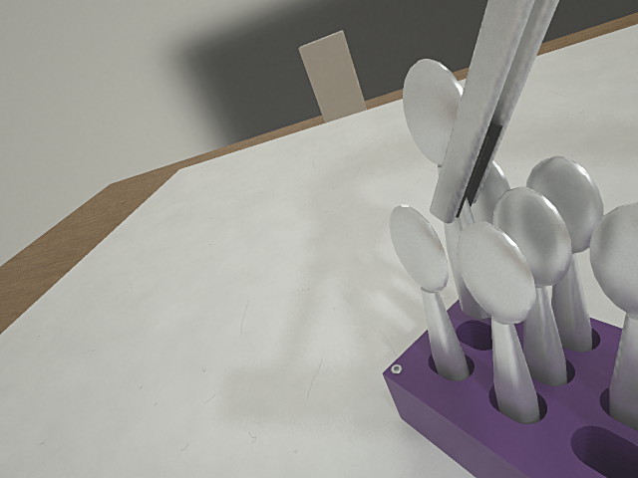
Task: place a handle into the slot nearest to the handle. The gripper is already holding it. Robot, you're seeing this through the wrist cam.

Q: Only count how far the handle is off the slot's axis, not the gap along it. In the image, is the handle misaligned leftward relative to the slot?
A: No
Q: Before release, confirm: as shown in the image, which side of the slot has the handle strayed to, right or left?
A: Right
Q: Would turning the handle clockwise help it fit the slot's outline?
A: Yes.
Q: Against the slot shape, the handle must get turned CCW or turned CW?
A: CW
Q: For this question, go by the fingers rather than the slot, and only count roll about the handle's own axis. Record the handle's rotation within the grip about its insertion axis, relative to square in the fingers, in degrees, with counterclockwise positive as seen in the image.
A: +6.7°
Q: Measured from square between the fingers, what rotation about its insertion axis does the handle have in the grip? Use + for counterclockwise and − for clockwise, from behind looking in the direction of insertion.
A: 6.7°
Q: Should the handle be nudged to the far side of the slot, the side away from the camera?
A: No
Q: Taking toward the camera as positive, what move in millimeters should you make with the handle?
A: 5 mm
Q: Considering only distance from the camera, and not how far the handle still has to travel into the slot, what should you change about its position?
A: Move it closer to the camera
